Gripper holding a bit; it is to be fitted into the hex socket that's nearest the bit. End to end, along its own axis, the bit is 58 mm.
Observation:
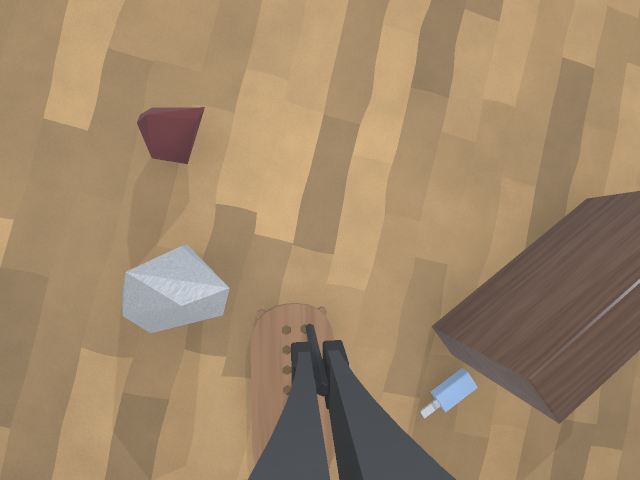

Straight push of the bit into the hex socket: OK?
No. Tilt the bit's back end 3° to the right and 5° toward the viewer, pivoting on its tip. Turn it 3° clockwise, as seen from its back end. Shift the bit 2 mm to the left. Then guide it straight in.
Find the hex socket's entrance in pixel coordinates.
(304, 329)
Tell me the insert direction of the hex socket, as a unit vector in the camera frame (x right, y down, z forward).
[-0.13, 0.01, 0.99]
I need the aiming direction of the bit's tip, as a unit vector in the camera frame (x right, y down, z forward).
[-0.11, -0.08, 0.99]
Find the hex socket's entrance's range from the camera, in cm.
16.8 cm
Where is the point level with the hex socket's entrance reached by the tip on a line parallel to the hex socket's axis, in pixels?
(309, 327)
